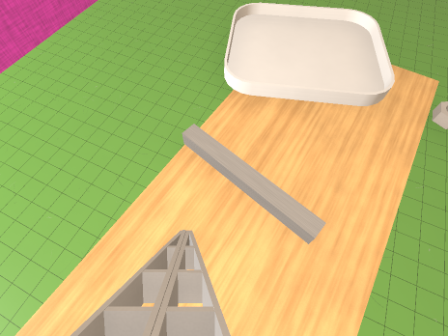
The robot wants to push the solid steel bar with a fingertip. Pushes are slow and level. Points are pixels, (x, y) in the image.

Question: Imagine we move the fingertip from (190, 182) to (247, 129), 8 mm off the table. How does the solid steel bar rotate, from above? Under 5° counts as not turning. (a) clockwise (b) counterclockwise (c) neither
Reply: a
